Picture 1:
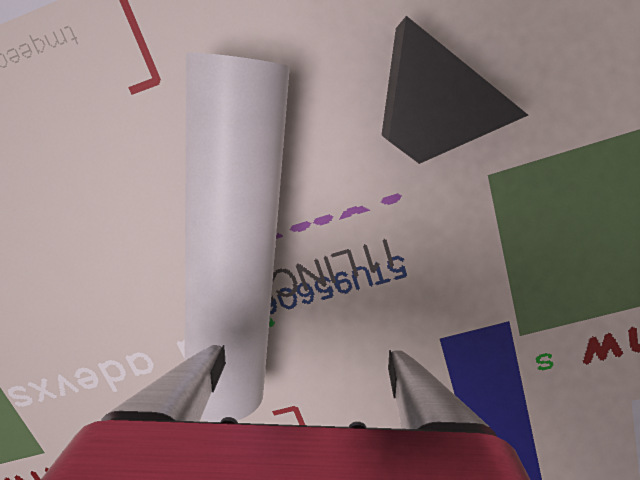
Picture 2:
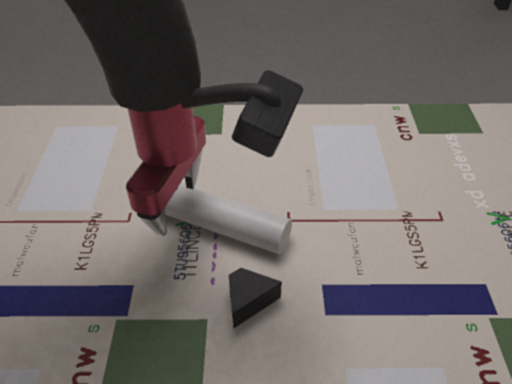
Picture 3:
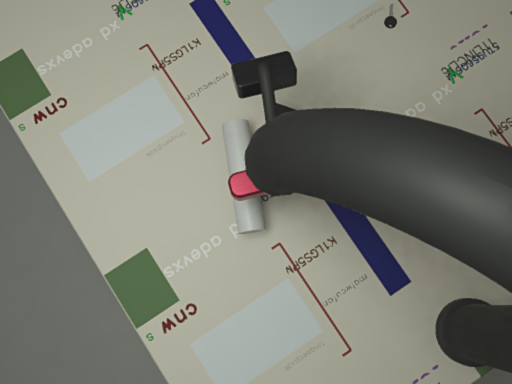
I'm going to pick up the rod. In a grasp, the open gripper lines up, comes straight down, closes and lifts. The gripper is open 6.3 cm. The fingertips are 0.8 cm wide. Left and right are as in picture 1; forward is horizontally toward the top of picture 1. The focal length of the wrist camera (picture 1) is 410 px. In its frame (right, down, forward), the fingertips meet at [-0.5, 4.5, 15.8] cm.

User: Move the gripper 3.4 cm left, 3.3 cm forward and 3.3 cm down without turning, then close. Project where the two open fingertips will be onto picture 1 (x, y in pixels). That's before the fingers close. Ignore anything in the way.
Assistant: [162, 244] and [306, 247]

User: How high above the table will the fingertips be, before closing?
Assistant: 2.1 cm

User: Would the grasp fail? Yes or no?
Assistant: No
